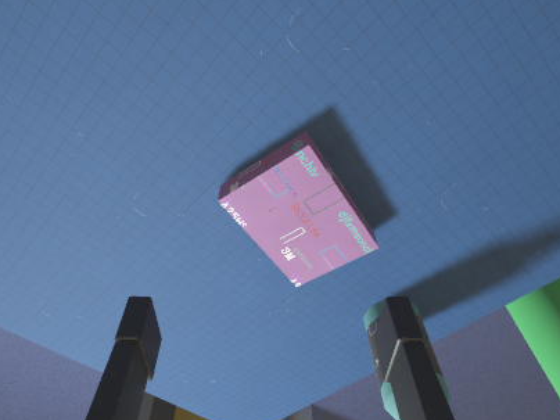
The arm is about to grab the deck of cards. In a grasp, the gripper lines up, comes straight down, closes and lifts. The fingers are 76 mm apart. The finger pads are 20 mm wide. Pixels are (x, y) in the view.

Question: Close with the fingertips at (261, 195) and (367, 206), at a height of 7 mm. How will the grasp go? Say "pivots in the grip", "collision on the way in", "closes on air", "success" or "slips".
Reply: collision on the way in
